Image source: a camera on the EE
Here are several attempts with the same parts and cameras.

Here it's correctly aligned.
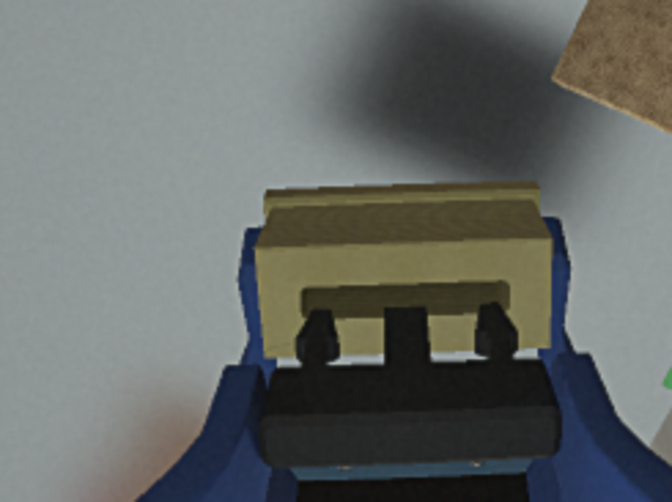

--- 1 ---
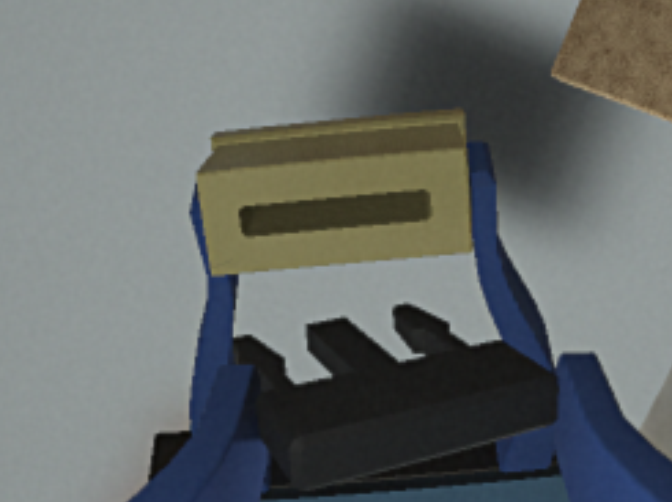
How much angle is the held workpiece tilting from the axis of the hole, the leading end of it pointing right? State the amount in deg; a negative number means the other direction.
-23
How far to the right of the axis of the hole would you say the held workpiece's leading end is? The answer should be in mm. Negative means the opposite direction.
1.9
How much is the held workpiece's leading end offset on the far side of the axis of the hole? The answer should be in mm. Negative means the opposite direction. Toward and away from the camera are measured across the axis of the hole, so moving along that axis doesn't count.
10.4
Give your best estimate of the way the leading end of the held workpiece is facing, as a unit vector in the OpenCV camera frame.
[-0.46, -0.29, 0.84]
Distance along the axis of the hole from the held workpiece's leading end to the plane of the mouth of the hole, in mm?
26.8 mm

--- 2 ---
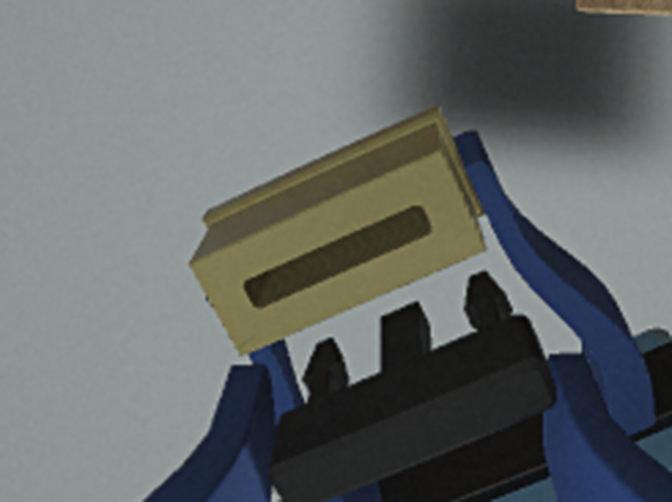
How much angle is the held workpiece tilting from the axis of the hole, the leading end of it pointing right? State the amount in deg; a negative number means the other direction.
0
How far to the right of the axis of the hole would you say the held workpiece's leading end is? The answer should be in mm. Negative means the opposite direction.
11.2
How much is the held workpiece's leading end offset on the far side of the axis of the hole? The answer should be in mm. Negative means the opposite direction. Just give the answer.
3.2
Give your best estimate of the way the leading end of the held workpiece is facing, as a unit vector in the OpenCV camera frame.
[-0.05, -0.36, 0.93]
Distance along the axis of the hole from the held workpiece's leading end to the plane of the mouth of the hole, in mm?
16.4 mm

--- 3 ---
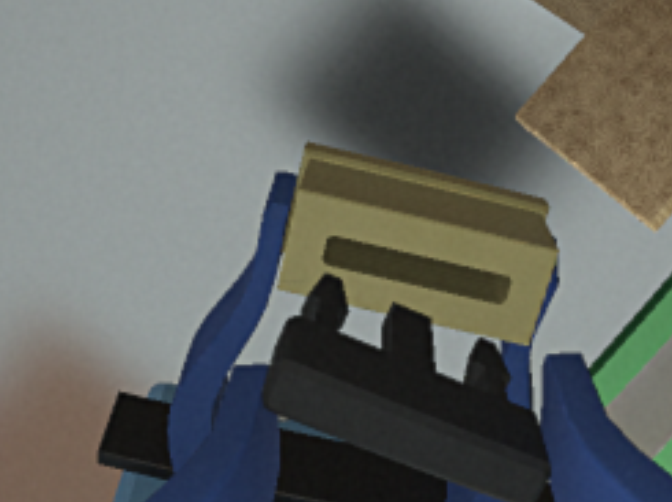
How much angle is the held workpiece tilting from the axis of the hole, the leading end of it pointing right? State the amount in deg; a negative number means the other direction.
0
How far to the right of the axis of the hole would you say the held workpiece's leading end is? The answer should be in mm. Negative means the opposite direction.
-2.2
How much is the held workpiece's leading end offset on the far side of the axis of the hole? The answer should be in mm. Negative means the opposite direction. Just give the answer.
-0.9
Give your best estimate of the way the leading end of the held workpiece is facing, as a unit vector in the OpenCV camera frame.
[-0.04, -0.36, 0.93]
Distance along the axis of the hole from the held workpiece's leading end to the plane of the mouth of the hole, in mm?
23.6 mm

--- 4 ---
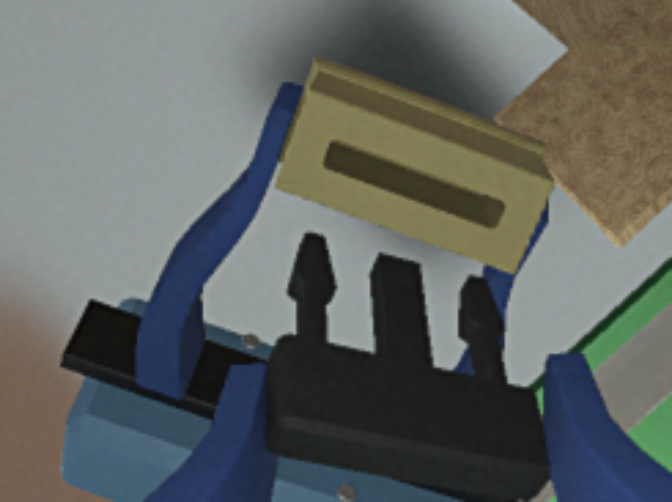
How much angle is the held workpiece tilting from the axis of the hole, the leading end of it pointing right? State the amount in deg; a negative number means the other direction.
-3
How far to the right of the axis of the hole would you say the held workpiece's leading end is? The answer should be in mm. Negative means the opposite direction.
-3.8
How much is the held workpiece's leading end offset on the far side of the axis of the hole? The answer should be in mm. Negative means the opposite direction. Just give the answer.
3.2
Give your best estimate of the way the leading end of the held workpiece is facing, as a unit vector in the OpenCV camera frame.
[-0.10, -0.67, 0.74]
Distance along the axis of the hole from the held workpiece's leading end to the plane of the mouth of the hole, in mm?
32.1 mm
